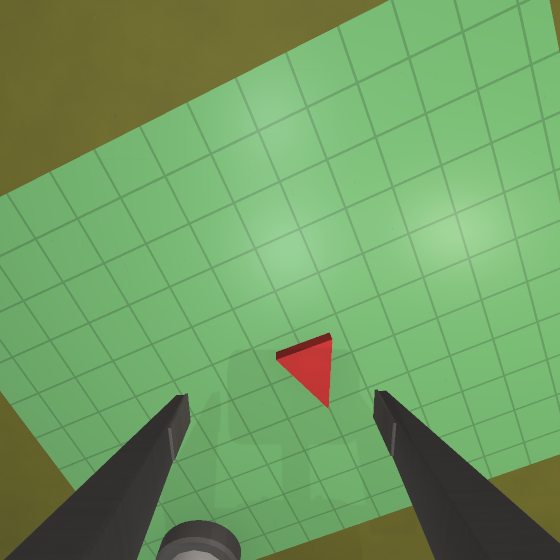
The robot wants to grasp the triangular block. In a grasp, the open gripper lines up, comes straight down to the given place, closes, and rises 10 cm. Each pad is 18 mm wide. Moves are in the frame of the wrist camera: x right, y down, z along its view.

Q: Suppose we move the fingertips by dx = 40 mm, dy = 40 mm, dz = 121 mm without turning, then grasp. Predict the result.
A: It's held firmly, and lifts cleanly.

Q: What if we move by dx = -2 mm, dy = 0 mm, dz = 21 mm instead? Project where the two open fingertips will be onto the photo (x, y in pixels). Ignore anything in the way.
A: (195, 392) and (358, 389)

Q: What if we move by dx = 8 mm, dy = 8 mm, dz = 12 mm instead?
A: (208, 412) and (380, 408)

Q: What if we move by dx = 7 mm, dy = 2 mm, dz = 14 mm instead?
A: (209, 399) and (378, 395)

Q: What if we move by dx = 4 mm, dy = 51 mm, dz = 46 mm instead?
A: (215, 453) and (358, 449)
